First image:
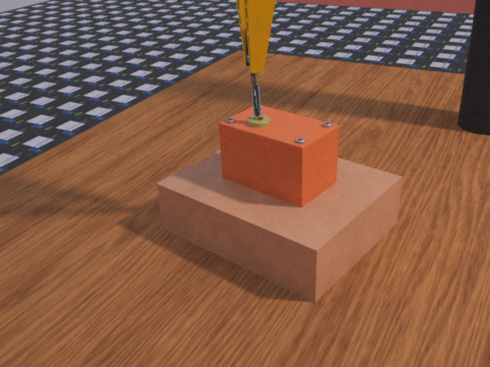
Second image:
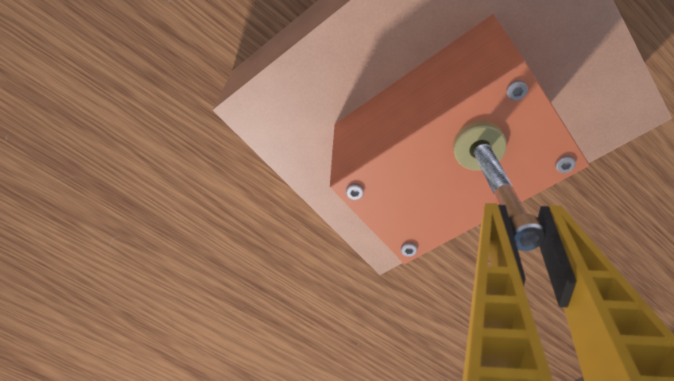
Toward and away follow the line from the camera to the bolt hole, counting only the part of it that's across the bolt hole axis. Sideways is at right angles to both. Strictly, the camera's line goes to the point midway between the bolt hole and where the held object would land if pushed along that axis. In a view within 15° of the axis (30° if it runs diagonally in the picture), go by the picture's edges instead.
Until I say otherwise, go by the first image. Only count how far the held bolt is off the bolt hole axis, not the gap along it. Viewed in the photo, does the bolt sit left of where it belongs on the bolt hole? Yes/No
Yes
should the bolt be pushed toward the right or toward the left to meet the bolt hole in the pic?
toward the right
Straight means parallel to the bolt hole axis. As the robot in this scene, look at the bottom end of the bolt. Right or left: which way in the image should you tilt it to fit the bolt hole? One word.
left
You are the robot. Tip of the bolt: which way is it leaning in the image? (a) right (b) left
a
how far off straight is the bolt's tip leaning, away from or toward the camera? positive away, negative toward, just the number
-4°
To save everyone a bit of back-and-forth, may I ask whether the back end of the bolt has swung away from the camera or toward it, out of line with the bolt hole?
Away
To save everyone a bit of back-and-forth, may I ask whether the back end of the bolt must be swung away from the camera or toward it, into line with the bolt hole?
Toward
